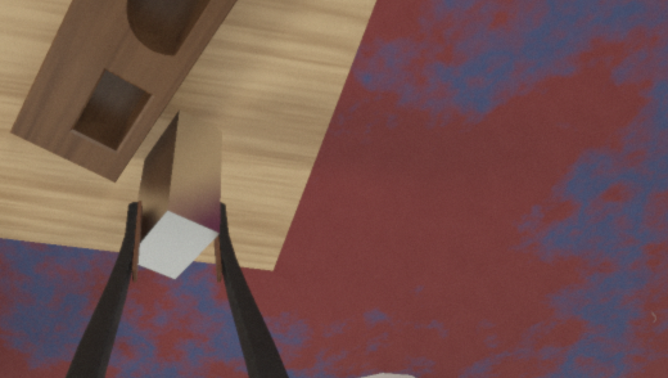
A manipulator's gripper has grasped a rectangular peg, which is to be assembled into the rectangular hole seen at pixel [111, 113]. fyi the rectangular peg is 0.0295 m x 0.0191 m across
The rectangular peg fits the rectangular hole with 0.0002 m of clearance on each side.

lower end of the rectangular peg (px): [182, 145]
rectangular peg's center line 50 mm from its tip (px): [172, 240]
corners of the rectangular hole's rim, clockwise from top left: [105, 71], [151, 96], [116, 152], [72, 130]
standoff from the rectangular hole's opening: 2.5 mm
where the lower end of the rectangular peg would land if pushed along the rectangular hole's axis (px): [182, 142]
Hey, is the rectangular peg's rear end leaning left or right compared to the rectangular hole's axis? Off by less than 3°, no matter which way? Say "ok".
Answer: ok
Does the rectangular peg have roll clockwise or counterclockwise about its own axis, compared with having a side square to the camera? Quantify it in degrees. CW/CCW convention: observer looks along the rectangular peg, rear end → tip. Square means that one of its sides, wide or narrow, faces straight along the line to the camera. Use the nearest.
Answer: clockwise, 25°
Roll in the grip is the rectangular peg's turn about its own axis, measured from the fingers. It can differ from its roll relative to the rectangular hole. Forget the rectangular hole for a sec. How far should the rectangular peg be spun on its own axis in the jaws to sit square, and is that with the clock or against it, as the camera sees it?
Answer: 29 degrees against the clock
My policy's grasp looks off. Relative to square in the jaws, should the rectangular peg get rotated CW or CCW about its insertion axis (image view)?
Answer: CCW
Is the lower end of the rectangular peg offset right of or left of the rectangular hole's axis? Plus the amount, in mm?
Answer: right, 29.2 mm
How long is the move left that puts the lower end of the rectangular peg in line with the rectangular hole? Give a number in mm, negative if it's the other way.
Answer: +29.2
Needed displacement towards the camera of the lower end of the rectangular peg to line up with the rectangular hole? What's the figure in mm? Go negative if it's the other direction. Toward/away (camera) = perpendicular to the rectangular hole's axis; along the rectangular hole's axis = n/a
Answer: +9.0
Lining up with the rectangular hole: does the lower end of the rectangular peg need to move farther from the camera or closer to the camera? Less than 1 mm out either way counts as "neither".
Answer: closer
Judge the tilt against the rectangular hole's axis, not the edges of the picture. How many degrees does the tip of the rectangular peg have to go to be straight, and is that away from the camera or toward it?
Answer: 7°, away from the camera
